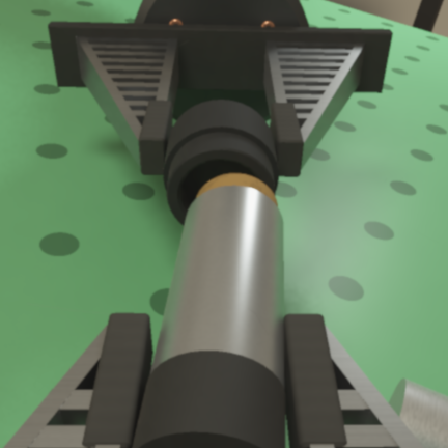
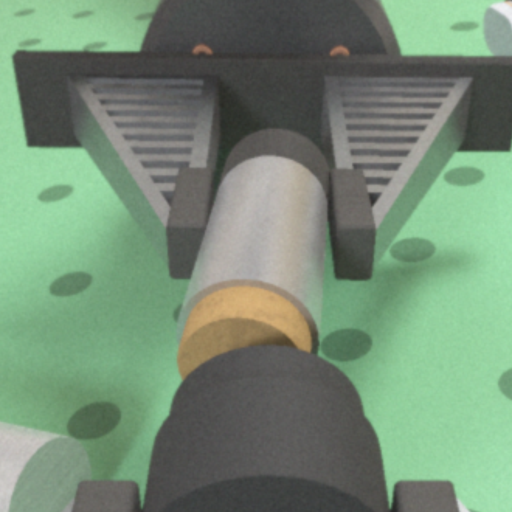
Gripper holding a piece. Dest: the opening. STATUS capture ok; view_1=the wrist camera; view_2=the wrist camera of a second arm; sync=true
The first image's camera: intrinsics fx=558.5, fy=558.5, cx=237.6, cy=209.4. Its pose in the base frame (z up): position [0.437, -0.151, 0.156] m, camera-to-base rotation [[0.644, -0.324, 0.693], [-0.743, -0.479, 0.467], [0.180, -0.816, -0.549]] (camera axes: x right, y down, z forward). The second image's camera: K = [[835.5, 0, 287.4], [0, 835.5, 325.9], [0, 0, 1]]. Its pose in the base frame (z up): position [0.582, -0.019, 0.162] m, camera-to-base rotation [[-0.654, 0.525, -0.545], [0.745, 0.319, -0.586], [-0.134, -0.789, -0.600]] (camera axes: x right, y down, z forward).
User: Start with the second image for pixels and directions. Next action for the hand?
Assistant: Swing the piece's rear end 5° left, pivoting on its leading end. Shift the piece 3.6 mm right and 2.3 mm to the far side. Then guide it straight in.
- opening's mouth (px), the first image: (221, 196)
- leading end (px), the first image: (236, 206)
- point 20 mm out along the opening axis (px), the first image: (220, 248)
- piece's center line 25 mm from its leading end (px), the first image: (228, 283)
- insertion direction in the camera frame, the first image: [-0.02, -0.57, 0.82]
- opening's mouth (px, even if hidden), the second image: (267, 419)
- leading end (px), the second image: (242, 370)
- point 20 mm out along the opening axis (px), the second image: (267, 331)
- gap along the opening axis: 7.7 mm
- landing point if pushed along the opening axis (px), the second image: (240, 406)
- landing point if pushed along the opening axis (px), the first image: (236, 188)
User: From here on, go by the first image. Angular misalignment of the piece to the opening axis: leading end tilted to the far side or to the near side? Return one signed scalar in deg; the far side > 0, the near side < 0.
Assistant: -1
